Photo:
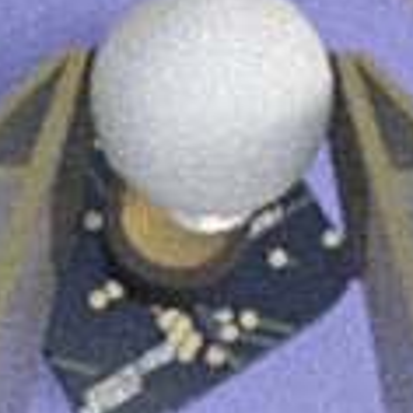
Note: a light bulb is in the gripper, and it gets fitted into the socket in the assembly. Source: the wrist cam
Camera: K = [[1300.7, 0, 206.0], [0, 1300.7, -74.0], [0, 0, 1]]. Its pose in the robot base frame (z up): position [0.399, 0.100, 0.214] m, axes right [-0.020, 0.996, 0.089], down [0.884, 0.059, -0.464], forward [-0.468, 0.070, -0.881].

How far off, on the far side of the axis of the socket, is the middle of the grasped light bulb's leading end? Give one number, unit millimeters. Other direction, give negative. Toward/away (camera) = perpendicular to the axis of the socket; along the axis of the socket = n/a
1.3
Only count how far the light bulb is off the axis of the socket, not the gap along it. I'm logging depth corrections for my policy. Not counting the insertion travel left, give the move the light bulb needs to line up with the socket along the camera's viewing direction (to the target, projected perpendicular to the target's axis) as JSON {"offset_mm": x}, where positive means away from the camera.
{"offset_mm": -1.3}
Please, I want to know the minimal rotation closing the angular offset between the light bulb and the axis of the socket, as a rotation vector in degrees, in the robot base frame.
[-5, 0, 0]
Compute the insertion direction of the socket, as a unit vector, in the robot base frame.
[0.00, 0.00, -1.00]
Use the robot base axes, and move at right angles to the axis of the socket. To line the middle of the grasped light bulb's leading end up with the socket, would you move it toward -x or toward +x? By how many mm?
+x, 0.7 mm
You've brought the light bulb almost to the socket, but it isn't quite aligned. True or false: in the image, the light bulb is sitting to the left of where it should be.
False
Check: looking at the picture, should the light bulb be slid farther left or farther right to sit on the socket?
Farther left
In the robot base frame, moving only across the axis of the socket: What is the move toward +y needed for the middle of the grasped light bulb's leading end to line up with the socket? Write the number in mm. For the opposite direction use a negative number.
-2.7
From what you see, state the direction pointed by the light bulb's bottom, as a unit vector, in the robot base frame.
[0.01, 0.09, -1.00]
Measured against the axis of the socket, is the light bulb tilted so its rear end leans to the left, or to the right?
left
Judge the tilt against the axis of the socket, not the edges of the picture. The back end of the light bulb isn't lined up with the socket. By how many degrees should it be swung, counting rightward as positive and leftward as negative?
+5.0°
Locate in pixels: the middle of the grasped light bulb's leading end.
(210, 179)
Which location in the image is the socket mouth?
(178, 210)
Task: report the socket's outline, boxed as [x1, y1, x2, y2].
[122, 156, 234, 266]
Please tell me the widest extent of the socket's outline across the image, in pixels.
112 px
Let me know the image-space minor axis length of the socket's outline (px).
110 px
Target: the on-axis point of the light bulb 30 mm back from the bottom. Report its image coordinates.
(211, 74)
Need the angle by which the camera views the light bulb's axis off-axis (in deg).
17.3°
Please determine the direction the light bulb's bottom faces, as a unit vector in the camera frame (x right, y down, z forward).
[0.00, 0.47, 0.88]
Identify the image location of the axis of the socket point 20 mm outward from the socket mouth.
(192, 155)
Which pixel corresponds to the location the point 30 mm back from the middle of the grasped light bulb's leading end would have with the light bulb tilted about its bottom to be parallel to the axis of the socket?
(241, 78)
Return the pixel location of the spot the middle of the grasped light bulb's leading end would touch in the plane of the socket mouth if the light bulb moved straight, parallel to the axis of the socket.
(201, 205)
